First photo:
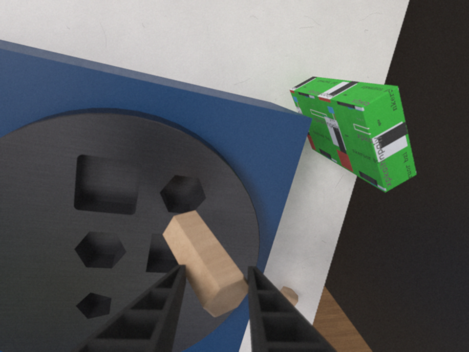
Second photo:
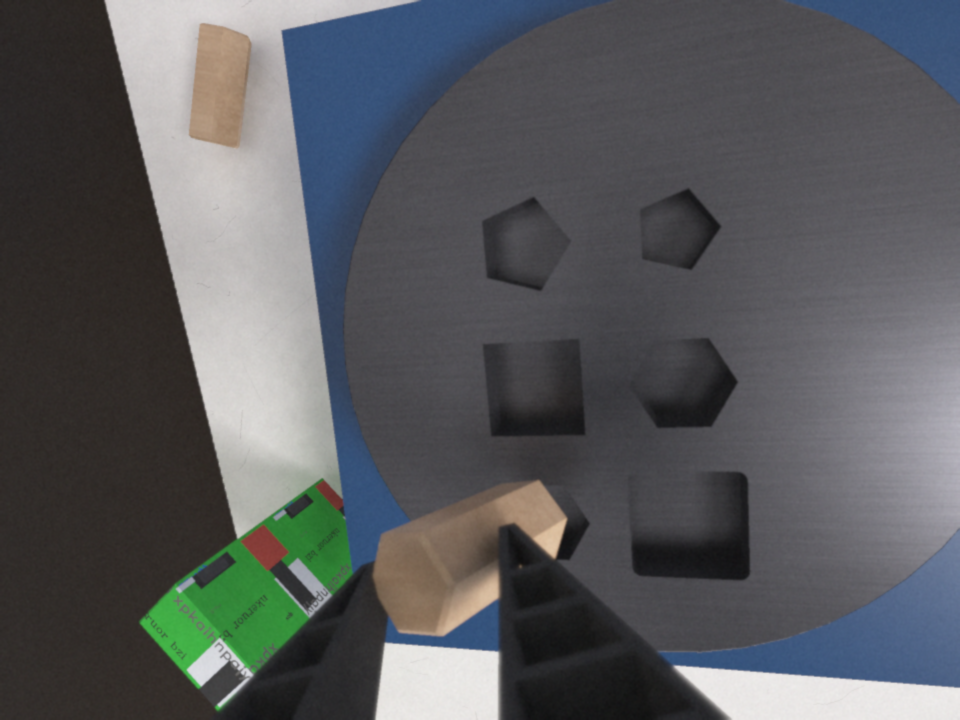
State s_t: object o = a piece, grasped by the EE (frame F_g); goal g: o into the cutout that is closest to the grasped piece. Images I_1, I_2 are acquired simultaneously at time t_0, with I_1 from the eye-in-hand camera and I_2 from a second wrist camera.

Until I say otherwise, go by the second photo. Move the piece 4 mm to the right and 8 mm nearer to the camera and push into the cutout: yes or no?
No. That move goes the wrong way. Swing the piece's tail end 21° to the right, pivoting on its leading end. Turn it 11° clockwise, as seen from its tail end. Move the piece 4 mm to the right and 8 mm further from the camera. Then push it straight in.
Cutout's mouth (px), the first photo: [183, 195]
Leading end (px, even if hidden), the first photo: [183, 227]
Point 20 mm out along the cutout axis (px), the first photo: [186, 213]
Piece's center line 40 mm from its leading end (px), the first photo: [224, 290]
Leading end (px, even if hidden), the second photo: [529, 519]
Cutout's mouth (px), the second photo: [544, 522]
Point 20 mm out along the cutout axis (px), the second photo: [532, 558]
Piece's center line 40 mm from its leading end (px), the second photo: [421, 577]
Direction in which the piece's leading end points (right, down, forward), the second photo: [0.57, -0.06, 0.82]
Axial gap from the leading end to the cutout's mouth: 17 mm
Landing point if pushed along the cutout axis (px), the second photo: [540, 491]
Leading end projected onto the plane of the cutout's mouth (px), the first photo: [181, 210]
